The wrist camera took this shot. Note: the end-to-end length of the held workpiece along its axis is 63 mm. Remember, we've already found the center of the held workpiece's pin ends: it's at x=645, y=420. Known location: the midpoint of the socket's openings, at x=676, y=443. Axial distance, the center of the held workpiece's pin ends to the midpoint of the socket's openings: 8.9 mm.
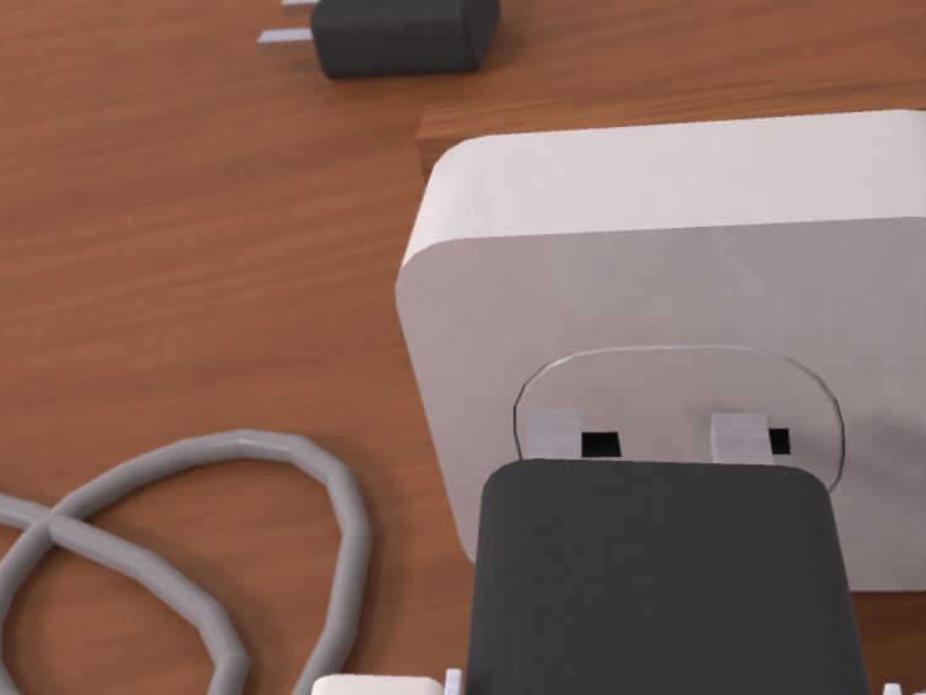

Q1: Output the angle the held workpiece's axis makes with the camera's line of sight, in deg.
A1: 40 deg
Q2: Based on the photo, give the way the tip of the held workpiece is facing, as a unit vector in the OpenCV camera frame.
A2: [0.04, -0.53, 0.85]
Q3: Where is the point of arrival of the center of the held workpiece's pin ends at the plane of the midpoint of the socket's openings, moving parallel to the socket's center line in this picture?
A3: x=650, y=370
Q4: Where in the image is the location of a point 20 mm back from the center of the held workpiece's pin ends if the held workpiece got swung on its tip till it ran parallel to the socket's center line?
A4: x=634, y=549
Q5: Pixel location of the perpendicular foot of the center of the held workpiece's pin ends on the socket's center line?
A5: x=673, y=494
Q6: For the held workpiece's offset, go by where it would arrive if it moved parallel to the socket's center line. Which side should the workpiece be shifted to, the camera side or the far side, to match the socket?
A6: The far side, 12.4 mm.
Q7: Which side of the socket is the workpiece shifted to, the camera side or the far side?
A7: The camera side, 12.4 mm.
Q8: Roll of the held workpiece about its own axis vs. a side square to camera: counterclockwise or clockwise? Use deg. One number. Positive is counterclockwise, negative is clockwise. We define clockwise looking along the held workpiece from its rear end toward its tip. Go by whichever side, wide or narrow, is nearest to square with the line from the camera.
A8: -5
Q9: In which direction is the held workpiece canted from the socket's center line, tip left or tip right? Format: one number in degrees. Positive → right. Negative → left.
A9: -6
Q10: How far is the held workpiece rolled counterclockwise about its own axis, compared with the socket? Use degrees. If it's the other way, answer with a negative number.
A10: -9
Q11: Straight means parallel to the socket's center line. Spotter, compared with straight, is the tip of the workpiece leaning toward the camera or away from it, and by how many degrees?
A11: Away from the camera, 5°
